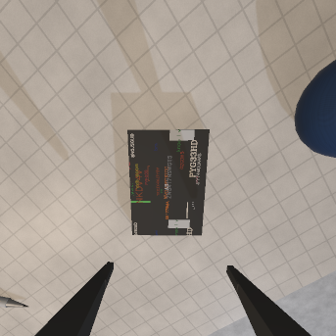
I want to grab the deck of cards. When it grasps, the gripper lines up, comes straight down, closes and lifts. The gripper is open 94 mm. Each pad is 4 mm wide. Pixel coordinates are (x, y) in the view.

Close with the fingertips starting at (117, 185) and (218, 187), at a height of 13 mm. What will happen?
It's held firmly, and lifts cleanly.
